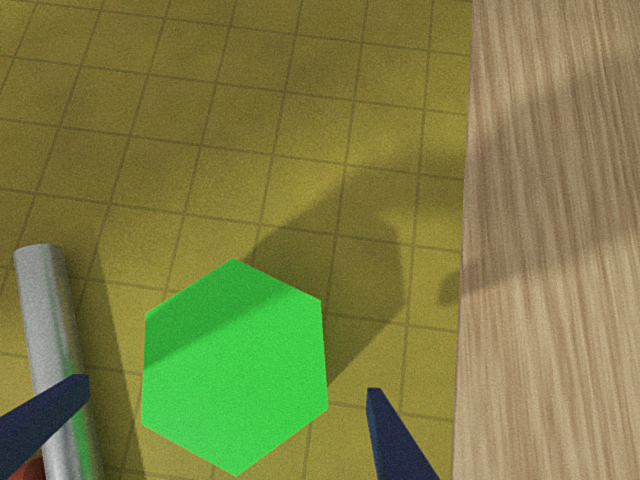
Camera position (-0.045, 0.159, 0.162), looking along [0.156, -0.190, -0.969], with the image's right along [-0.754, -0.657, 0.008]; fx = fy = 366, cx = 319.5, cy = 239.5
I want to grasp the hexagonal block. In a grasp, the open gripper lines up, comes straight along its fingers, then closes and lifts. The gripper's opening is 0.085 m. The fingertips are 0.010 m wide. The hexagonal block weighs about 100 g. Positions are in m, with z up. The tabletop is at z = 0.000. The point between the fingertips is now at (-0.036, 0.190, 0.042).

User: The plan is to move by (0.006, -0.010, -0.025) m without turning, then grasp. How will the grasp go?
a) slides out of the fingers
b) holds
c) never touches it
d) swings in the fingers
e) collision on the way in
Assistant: b

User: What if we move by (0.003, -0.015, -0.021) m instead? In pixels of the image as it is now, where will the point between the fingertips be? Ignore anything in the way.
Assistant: (263, 345)

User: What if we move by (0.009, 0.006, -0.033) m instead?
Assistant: (221, 376)
